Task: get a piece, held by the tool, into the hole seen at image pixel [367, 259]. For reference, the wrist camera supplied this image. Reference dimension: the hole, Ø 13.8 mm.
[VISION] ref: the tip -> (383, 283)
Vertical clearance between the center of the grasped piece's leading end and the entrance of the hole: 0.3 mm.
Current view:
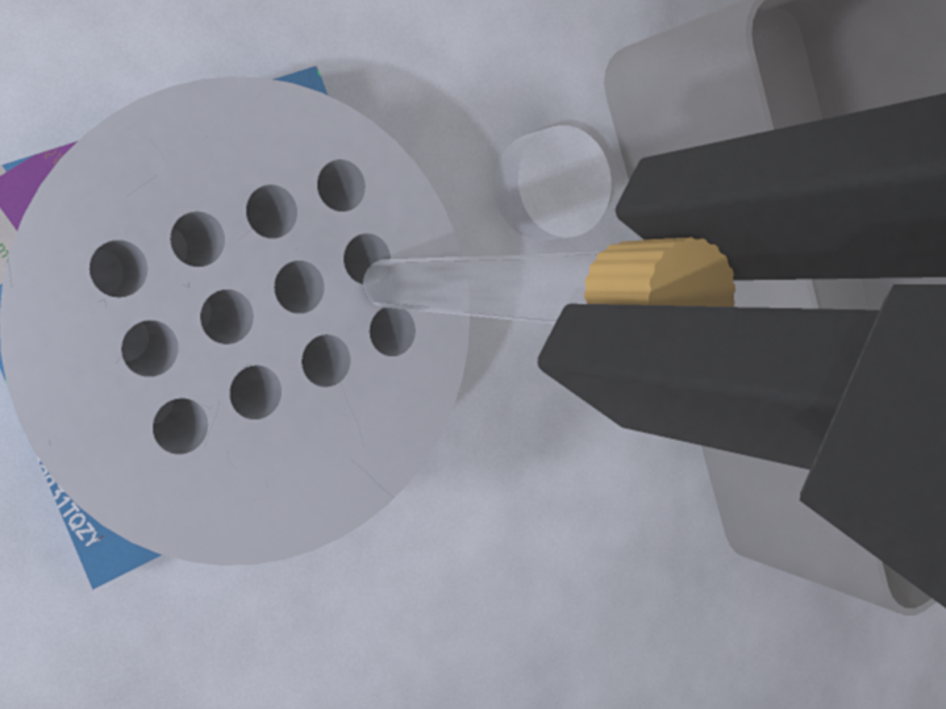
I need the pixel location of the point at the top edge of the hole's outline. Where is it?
(365, 233)

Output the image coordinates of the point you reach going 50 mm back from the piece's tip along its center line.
(489, 286)

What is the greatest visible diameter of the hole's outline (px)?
52 px

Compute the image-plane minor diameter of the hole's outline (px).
47 px

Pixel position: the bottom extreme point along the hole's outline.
(368, 285)

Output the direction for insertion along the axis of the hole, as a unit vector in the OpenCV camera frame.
[-0.32, 0.00, 0.95]

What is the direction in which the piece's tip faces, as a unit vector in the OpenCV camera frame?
[-0.31, -0.02, 0.95]

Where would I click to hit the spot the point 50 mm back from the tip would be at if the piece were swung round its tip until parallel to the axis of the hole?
(492, 280)

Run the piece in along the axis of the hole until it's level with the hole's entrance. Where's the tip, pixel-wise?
(383, 283)

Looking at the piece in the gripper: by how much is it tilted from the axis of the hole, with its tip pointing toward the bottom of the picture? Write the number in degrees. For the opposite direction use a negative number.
-1

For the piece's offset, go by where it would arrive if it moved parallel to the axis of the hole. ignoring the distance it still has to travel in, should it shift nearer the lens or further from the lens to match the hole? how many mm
nearer the lens, 4.2 mm

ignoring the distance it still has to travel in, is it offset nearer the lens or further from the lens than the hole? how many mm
further from the lens, 4.2 mm

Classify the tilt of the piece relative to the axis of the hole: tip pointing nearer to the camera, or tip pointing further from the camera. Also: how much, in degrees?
further, 1°
